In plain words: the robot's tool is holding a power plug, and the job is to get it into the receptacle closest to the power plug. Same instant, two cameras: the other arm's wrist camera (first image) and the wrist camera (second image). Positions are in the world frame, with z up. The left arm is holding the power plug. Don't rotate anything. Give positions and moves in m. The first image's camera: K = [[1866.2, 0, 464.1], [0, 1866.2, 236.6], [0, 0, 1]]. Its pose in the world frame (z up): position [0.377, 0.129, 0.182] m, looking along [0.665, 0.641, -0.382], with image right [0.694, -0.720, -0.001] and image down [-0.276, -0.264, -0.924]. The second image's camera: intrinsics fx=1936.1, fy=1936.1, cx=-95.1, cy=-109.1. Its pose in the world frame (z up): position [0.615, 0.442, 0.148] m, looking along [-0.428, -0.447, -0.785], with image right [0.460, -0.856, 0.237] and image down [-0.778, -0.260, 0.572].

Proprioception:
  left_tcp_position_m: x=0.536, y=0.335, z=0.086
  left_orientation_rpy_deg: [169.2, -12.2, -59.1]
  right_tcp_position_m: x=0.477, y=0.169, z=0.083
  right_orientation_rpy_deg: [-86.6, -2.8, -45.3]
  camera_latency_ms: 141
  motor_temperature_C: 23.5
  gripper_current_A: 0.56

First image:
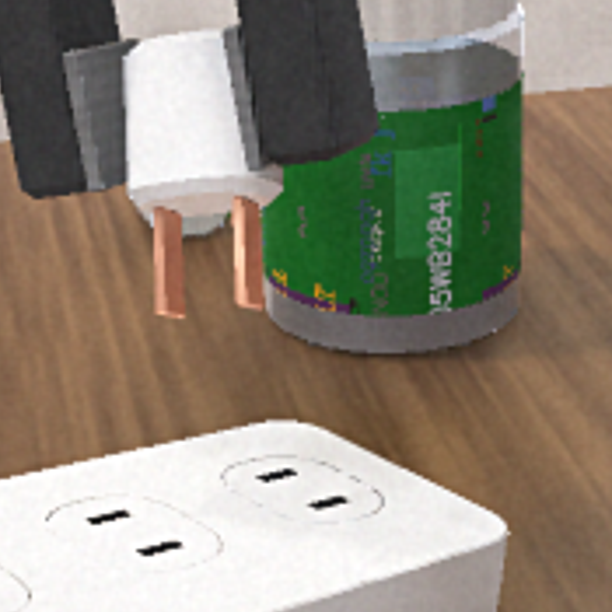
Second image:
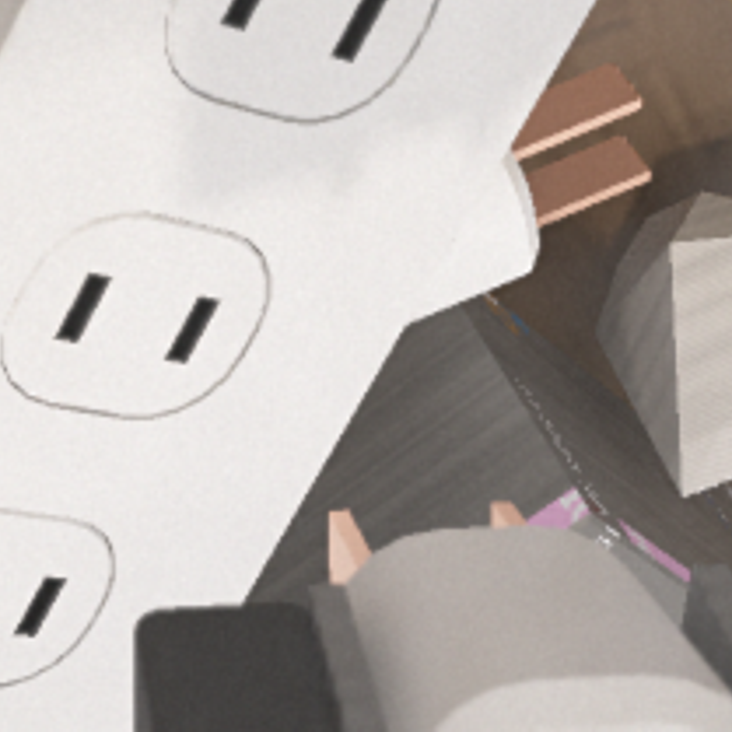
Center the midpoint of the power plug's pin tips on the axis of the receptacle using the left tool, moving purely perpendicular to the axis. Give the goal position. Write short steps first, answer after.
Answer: Now at x=0.536, y=0.335, z=0.086
Move by x=-0.006, y=0.005, z=0.001
x: 0.536 - 0.006 = 0.530
y: 0.335 + 0.005 = 0.340
z: 0.086 + 0.001 = 0.087
So: x=0.530, y=0.340, z=0.087
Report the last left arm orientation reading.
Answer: [169.2, -12.2, -59.1]
